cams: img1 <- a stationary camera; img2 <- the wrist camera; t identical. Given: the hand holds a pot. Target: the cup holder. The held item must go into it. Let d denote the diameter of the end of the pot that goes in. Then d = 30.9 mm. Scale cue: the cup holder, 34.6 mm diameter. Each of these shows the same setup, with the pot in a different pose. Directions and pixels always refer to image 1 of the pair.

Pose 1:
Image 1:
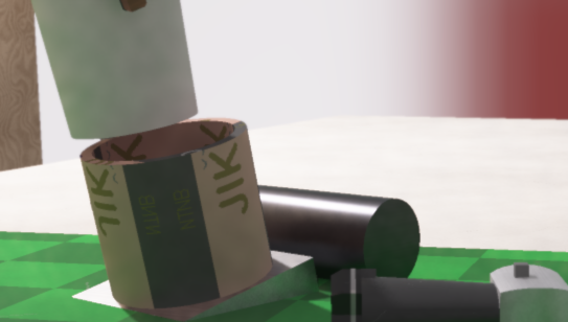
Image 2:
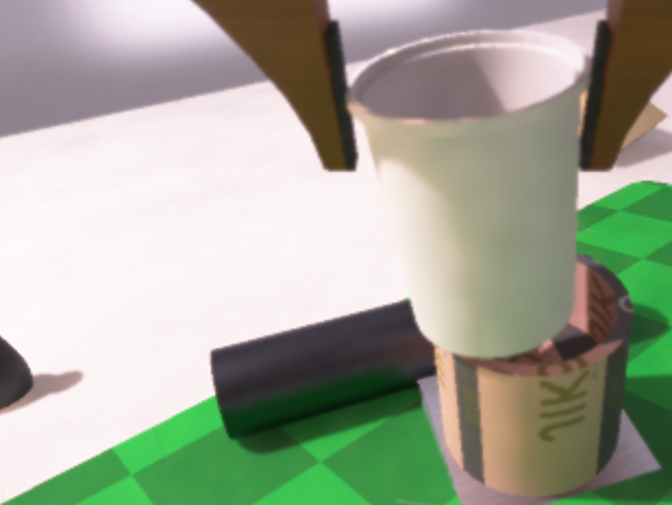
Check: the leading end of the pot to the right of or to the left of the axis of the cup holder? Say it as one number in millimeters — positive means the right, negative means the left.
-5.9

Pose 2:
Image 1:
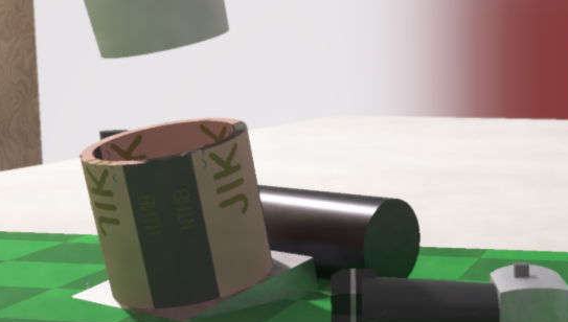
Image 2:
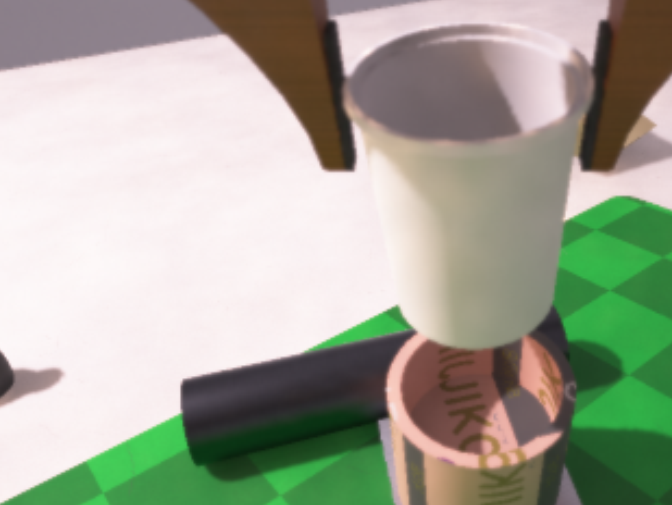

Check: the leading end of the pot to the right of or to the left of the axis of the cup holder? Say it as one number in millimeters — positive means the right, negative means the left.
5.1
